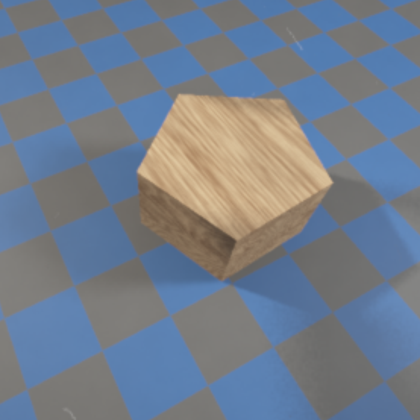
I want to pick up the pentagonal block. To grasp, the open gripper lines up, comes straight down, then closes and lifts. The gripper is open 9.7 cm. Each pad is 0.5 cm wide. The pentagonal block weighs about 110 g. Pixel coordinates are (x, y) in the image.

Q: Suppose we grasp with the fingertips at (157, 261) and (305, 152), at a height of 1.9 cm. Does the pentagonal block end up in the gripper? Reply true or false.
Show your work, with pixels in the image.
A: Way in: clear.
The fingers overlap it by 2.3 cm from their tips.
Width at the pads: 6.6 cm
Once gripped, the pads press on it about 20° from head-on.
Weight: about 110 g
Center of mass: (226, 181), 1.1 cm horizontally from the middle of where it's gripped
The pads can hold that.
Answer: true
